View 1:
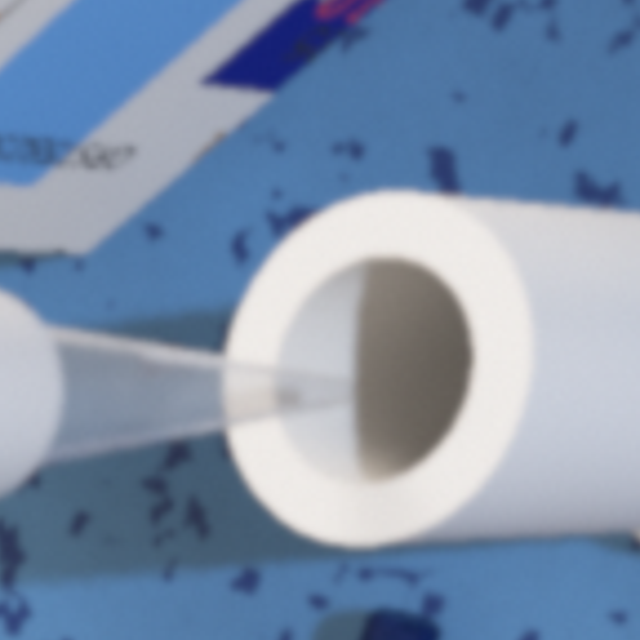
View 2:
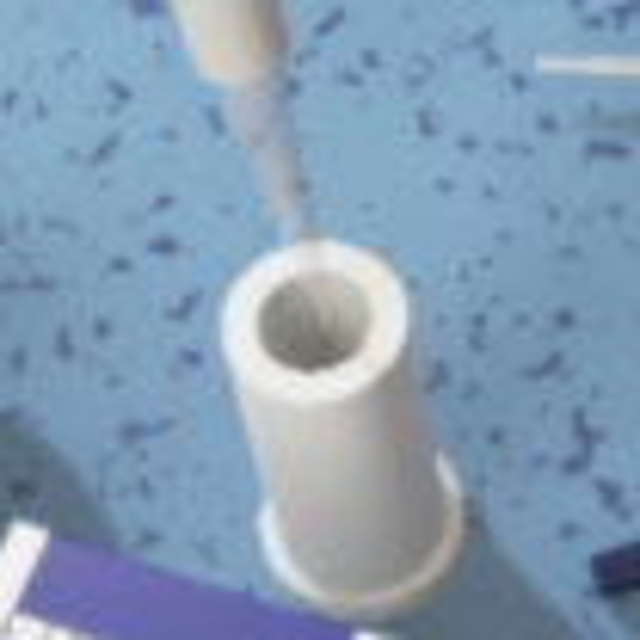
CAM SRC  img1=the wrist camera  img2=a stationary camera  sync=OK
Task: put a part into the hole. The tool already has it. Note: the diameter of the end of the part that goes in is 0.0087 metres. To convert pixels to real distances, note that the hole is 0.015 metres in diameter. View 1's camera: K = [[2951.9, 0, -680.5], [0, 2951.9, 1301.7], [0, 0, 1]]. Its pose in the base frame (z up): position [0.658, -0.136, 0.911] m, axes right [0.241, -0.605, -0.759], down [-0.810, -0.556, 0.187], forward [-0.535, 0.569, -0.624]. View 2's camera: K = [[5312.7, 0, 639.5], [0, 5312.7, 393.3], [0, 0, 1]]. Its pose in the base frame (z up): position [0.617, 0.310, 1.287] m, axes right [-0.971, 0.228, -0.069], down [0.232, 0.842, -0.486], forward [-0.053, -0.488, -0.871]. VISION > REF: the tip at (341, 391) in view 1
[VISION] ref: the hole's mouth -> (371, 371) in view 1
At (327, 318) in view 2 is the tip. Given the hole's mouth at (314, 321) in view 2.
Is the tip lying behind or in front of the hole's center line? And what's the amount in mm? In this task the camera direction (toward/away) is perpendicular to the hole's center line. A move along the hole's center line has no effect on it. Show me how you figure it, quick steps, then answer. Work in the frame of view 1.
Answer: View 1: tip at (341, 391), hole at (371, 371)
View 2: tip at (327, 318), hole at (314, 321)
Let g be the gap along the axis, d the offset away from view 1's camera, and s the offset downward in view 1
s ≈ 1.3 mm
In view 1 it looks 1.8 mm out along the axis: 0.51 g + 0.86 d = 1.8
In view 2 it looks 0.0 mm out along the axis: 0.51 g - 0.81 d + 0.29 s = 0.0
Solving: g = 1.3 mm, d = 1.3 mm
Final answer: behind, 1.3 mm
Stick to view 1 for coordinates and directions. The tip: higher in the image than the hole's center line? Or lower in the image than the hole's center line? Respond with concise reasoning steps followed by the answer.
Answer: Tip at (341, 391), hole at (371, 371)
Gap along the axis ≈ 1.3 mm
Pushed straight in, it lands at (351, 391)
Its miss has a component of 20.3 px toward the bottom of the picture
Scale that way ≈ 15.41 px/mm
Offset = 20.3 / 15.41 = 1.3 mm
Final answer: lower
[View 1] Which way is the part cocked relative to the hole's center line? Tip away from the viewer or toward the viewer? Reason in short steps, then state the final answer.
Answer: Tip at (341, 391)
30 mm back along its center line: (145, 394)
If it were straight, that would be at (79, 388)
The difference has a component of 63.2 px toward the viewer
At about 13.74 px/mm, that's 63.2 / 13.74 = 4.6 mm
Its back end leans asin(4.6 / 30) = 9° that way, so its tip points away from the viewer
Final answer: away
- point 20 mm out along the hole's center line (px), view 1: (203, 368)
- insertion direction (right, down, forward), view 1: [0.76, -0.19, 0.62]
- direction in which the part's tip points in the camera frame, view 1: [0.65, -0.23, 0.72]
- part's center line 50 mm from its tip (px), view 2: (245, 58)
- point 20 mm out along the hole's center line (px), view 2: (294, 239)
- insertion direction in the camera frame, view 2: [0.07, 0.49, 0.87]
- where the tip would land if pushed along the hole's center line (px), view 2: (328, 323)
